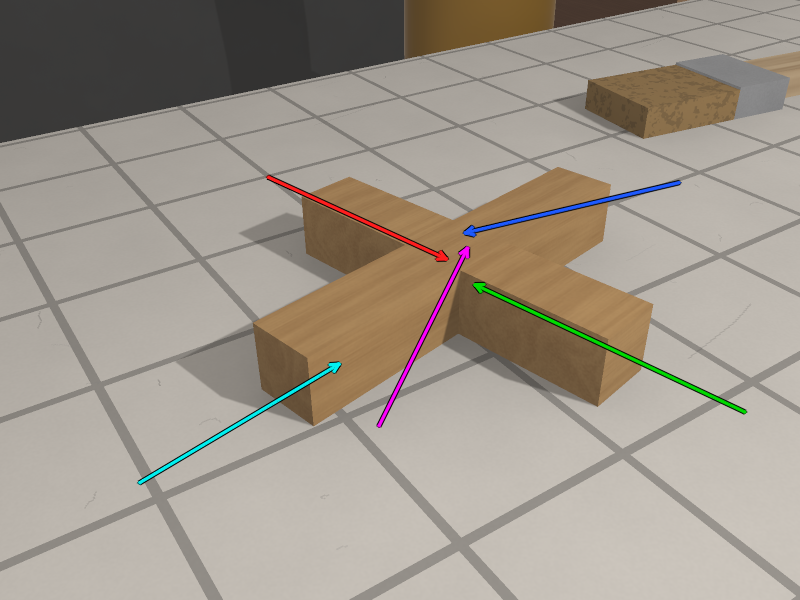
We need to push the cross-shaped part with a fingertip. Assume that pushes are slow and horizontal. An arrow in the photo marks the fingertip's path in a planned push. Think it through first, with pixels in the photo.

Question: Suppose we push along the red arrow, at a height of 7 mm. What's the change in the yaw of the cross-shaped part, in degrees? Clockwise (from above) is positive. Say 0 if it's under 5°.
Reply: Center of mass: (455, 275)
Path: (268, 177) to (446, 258)
Looking along the push, its line passes 8 mm left of the center of mass.
Pushing on the left turns it clockwise.
Answer: 11
